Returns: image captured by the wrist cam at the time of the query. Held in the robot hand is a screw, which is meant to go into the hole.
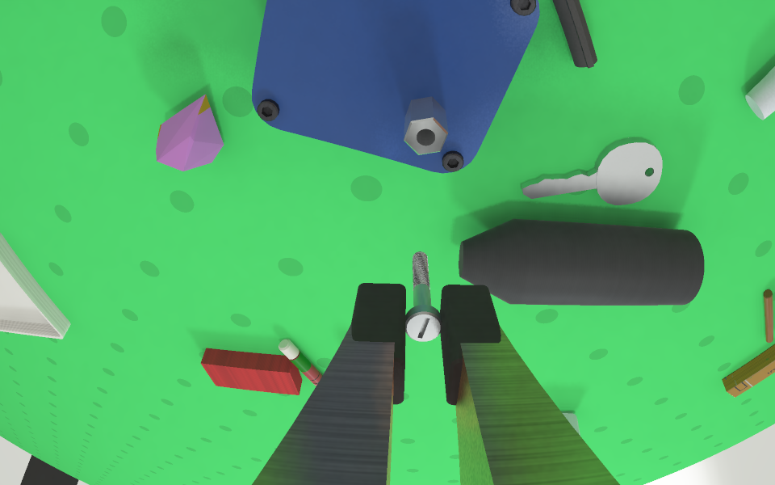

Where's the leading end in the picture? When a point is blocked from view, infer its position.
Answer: (419, 257)
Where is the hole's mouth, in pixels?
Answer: (425, 137)
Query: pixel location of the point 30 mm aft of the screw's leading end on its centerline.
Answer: (423, 326)
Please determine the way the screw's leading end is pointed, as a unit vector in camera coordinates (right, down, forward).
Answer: [0.04, -0.43, 0.90]
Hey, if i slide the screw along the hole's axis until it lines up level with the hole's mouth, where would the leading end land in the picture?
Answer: (420, 237)
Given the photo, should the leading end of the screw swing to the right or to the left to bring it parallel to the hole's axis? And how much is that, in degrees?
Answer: right, 2°
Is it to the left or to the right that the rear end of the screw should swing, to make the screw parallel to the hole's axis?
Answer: left
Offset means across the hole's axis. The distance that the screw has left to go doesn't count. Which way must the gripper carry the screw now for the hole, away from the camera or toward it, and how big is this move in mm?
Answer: Toward the camera, 30.9 mm.
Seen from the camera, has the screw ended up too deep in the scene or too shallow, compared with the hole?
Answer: Too deep
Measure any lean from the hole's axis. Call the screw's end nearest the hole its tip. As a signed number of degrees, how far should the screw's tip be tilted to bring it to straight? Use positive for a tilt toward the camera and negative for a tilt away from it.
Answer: +17°
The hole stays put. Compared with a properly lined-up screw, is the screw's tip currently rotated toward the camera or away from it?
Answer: The tip is rotated 17° away from the camera.
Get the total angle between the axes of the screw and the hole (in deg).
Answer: 17°
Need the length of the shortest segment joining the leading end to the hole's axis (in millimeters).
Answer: 30.9 mm
